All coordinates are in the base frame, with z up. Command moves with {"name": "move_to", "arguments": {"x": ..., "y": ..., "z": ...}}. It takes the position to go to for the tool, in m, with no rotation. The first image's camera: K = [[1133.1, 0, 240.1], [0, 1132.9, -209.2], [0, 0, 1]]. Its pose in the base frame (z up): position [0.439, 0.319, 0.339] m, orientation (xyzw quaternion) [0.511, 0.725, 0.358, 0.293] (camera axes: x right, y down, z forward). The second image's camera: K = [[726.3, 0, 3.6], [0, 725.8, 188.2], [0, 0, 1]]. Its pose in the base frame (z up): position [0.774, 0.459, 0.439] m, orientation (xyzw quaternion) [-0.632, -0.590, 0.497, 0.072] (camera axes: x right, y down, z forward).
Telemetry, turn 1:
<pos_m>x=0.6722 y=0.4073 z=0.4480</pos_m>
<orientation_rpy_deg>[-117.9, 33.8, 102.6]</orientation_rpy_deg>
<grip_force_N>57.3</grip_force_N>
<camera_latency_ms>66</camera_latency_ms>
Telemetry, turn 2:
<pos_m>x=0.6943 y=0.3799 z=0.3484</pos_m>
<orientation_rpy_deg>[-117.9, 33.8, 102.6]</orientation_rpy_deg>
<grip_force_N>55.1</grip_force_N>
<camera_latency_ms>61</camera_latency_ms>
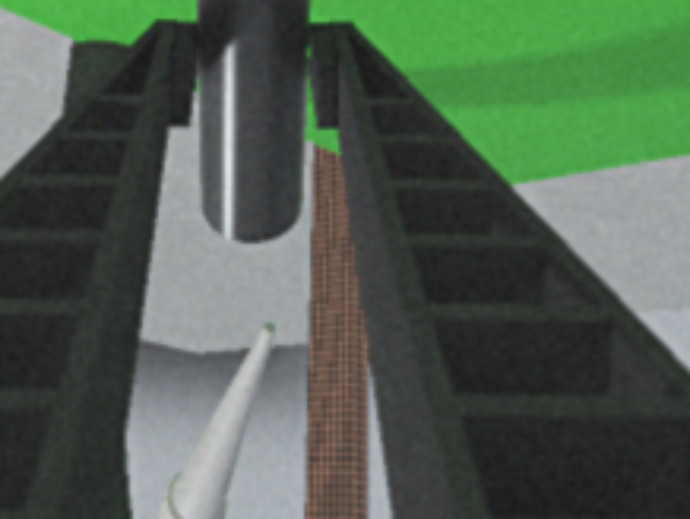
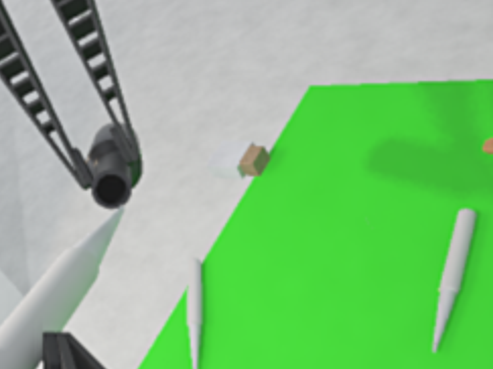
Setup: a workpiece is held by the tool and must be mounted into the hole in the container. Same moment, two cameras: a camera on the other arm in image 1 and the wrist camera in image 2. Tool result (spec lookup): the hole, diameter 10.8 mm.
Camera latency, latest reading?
61 ms
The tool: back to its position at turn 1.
{"name": "move_to", "arguments": {"x": 0.6722, "y": 0.4073, "z": 0.4480}}
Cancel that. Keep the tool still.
{"name": "move_to", "arguments": {"x": 0.6943, "y": 0.3799, "z": 0.3484}}
